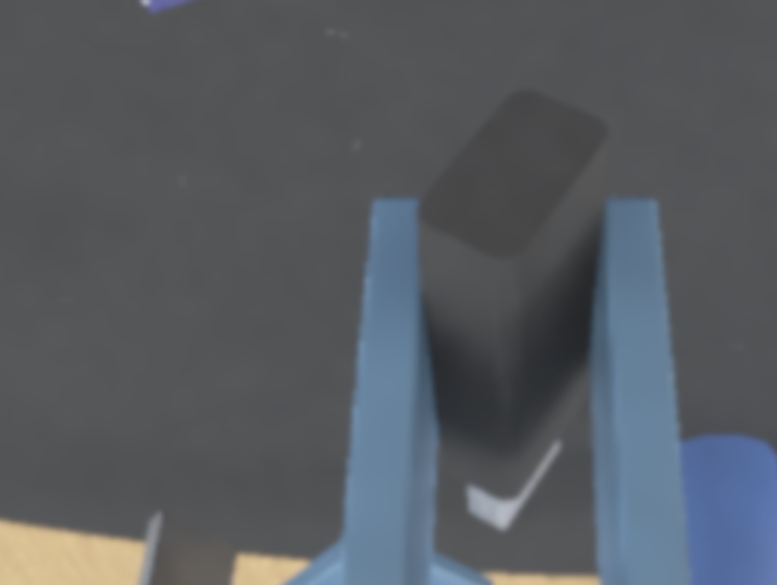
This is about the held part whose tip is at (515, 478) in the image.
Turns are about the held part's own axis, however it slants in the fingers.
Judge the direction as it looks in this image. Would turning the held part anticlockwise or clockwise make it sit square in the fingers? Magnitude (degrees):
Anticlockwise, 30.9°
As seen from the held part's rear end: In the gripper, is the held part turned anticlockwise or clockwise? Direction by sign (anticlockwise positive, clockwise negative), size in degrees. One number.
-30.9
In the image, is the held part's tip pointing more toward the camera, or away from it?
Away
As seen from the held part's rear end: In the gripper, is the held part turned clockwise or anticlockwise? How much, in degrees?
Clockwise, 30.9°
